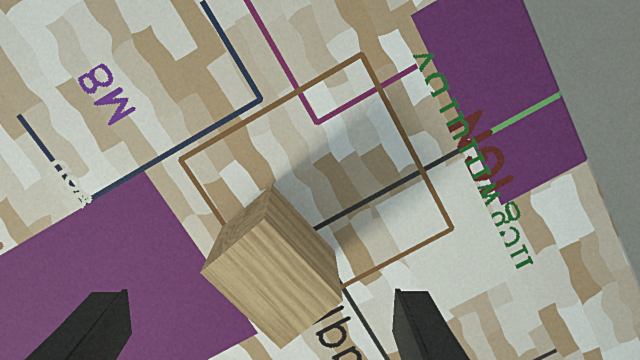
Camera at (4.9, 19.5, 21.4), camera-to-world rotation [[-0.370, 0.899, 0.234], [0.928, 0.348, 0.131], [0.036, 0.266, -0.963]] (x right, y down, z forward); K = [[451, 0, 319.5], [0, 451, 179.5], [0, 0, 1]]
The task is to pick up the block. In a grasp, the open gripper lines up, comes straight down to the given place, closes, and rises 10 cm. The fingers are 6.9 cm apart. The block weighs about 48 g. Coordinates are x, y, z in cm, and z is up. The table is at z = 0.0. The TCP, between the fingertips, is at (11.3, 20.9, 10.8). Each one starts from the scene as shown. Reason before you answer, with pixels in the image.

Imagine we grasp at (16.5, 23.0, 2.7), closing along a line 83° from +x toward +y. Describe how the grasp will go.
Open fingertips: (215, 291) and (346, 350)
Their height above the table: 2.7 cm
Way in: clear.
The fingers overlap it by 2.2 cm from their tips.
They meet a corner or a slope.
That's too steep for friction to hold.
Answer: It slips out as the fingers close.

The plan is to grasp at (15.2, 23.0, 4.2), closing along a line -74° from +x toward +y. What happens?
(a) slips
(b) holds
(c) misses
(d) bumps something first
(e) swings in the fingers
Open fingertips: (211, 311) and (370, 321)
Their height above the table: 4.2 cm
Way in: clear.
The fingers overlap it by 0.7 cm from their tips.
They meet a corner or a slope.
That's too steep for friction to hold.
Answer: a

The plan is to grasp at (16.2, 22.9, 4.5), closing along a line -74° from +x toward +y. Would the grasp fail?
Open fingertips: (200, 334) and (361, 343)
Their height above the table: 4.5 cm
Way in: clear.
The fingers overlap it by 0.3 cm from their tips.
They meet a corner or a slope.
That's too steep for friction to hold.
Answer: Yes.

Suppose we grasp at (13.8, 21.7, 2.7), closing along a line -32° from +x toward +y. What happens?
Open fingertips: (217, 304) and (339, 220)
Their height above the table: 2.7 cm
Way in: clear.
The fingers overlap it by 2.2 cm from their tips.
Width at the pads: 3.5 cm
Once gripped, the pads press on it about 5° from head-on.
Weight: about 48 g
Center of mass: (276, 260), 0.1 cm horizontally from the middle of where it's gripped
The pads can hold that.
Answer: It's held firmly, and lifts cleanly.

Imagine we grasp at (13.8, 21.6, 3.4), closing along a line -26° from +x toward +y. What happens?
Open fingertips: (218, 319) and (333, 220)
Their height above the table: 3.4 cm
Way in: clear.
The fingers overlap it by 1.5 cm from their tips.
Width at the pads: 3.4 cm
Once gripped, the pads press on it head-on.
Weight: about 48 g
Center of mass: (276, 260), 0.1 cm horizontally from the middle of where it's gripped
The pads can hold that.
Answer: It's held firmly, and lifts cleanly.
